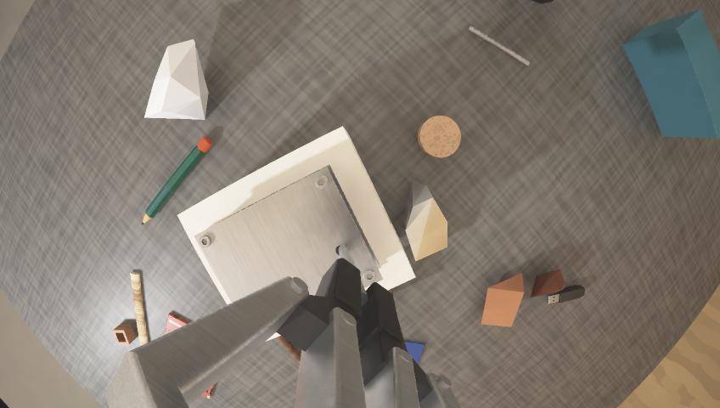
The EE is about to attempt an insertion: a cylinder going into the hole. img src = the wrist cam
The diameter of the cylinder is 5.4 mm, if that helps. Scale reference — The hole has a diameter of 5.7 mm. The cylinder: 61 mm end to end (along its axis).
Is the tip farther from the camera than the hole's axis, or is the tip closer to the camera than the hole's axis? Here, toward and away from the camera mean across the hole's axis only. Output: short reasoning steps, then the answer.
Tip at (343, 249), hole at (340, 250)
Gap along the axis ≈ 0.5 mm
Pushed straight in, it lands at (343, 249)
Its miss has a component of 1.6 px closer to the camera
Scale that way ≈ 1.84 px/mm
Offset = 1.6 / 1.84 = 0.9 mm
Answer: Closer
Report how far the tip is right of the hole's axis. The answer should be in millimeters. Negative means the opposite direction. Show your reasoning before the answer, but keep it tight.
Tip at (343, 249), hole at (340, 250)
Gap along the axis ≈ 0.5 mm
Pushed straight in, it lands at (343, 249)
Its miss has a component of 2.5 px right
Scale that way ≈ 1.93 px/mm
Offset = 2.5 / 1.93 = 1.3 mm
Answer: 1.3
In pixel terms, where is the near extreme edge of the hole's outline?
(341, 245)
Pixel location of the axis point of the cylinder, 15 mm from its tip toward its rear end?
(346, 258)
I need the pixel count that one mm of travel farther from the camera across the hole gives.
1.8
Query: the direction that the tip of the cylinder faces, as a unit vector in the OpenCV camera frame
[-0.15, -0.17, 0.97]
